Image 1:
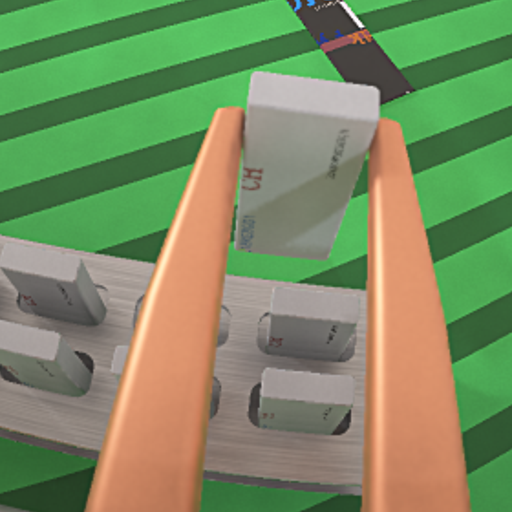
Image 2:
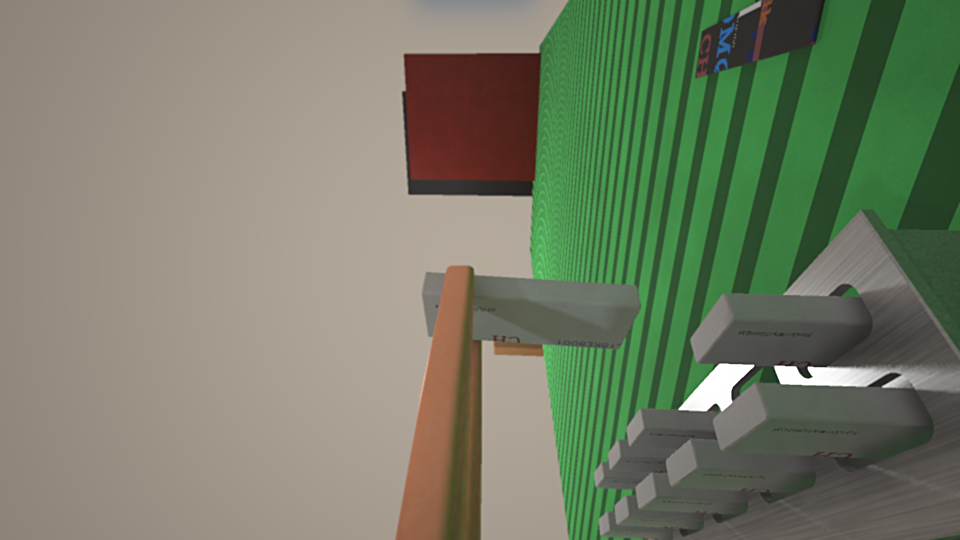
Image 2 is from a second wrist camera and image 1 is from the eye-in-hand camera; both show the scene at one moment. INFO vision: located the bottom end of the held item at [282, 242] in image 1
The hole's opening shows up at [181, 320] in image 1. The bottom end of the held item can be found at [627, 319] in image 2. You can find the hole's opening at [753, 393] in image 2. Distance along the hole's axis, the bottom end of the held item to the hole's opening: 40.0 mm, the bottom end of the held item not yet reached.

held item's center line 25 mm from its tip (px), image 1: [295, 184]
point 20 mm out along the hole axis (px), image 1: [174, 294]
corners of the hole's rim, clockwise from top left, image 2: [727, 390], [768, 351], [786, 396], [740, 430]
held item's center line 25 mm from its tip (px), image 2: [530, 312]
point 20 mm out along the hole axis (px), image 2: [682, 390]
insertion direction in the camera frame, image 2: [1.00, 0.02, -0.06]
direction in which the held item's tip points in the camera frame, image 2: [1.00, 0.06, -0.03]
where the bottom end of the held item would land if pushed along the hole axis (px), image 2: [787, 323]
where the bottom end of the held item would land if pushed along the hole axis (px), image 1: [274, 304]
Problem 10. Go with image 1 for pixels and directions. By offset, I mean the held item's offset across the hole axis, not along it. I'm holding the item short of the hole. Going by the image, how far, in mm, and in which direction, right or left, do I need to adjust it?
26 mm, left
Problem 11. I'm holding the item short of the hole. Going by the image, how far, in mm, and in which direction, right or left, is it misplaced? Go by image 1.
26 mm, right
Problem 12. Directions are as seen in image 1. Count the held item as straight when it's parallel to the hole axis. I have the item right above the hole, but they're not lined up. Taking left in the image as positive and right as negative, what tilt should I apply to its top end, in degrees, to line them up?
3°
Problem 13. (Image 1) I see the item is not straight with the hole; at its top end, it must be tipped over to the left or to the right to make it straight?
It must be tipped to the left.
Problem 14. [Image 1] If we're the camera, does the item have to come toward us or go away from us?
toward us
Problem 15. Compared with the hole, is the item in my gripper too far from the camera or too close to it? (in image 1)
It's too far from the camera.
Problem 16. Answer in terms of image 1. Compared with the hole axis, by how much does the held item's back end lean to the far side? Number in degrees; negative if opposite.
0
